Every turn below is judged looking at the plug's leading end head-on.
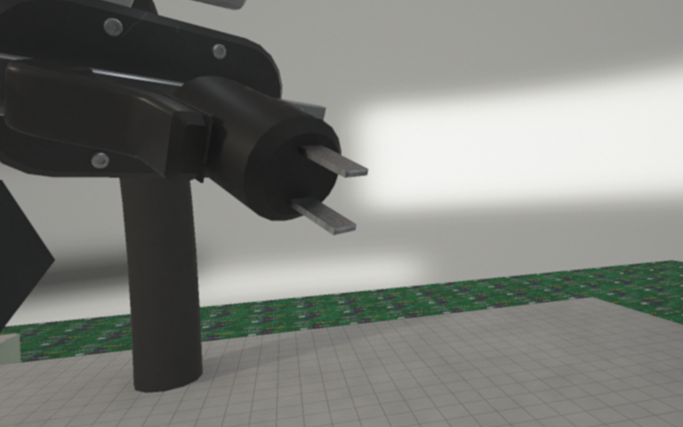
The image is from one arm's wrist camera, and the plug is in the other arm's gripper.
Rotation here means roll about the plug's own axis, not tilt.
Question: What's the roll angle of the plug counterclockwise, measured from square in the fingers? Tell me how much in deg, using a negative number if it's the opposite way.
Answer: 5
